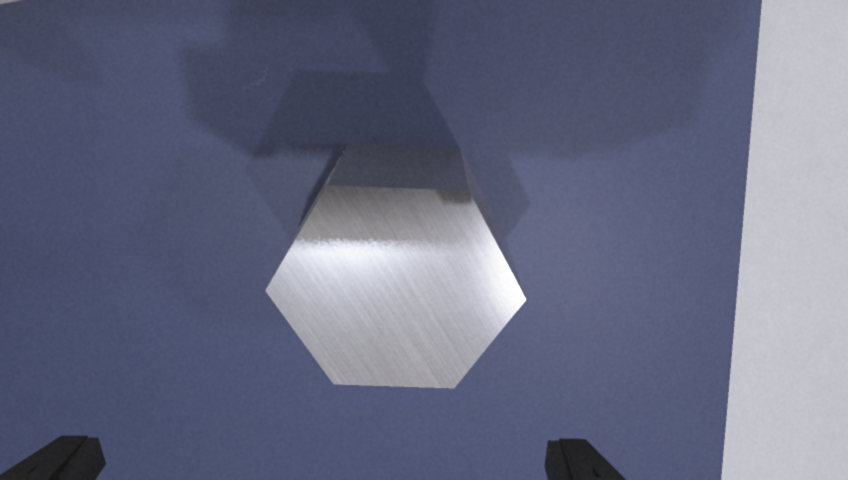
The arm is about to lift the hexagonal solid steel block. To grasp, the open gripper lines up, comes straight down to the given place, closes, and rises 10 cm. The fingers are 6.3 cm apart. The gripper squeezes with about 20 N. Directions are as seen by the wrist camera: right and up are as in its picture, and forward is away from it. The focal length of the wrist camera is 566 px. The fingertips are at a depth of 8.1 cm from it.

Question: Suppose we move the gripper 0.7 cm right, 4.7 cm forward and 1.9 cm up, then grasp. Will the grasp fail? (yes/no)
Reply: no

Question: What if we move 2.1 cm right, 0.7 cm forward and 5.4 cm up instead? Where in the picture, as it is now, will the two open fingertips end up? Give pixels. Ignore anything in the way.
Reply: [264, 84] and [672, 87]

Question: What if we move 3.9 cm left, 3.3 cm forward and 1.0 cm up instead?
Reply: [4, 340] and [316, 342]

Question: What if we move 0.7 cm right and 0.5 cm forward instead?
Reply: [168, 437] and [584, 440]
